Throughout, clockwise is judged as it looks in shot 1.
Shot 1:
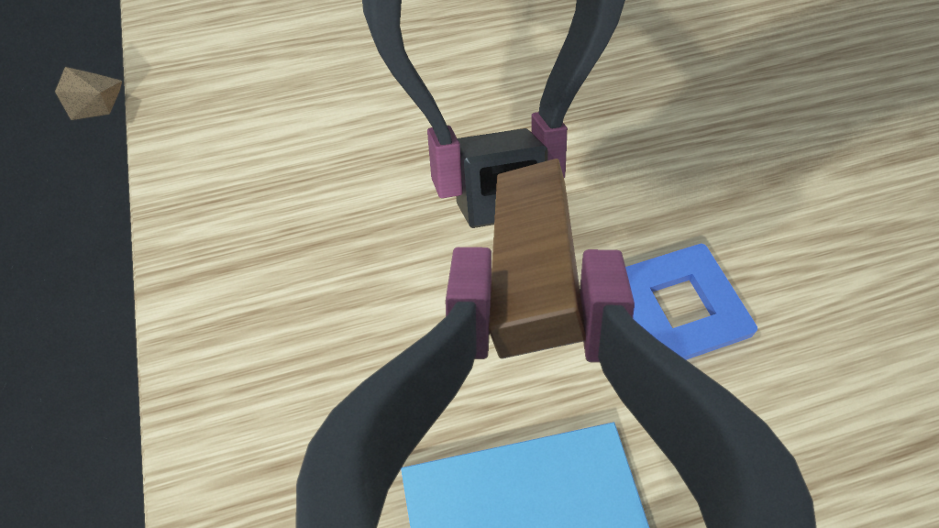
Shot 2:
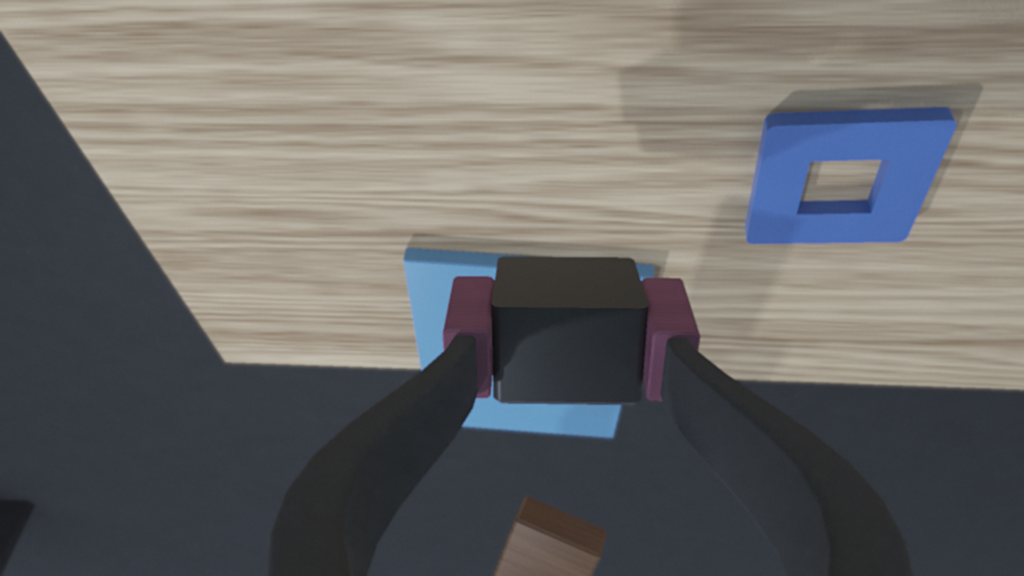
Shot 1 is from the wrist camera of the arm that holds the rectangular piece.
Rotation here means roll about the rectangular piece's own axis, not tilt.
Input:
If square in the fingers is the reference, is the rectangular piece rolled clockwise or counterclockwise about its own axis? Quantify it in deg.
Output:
Counterclockwise, 17°
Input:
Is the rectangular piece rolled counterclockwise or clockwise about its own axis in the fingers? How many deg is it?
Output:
Counterclockwise, 17°
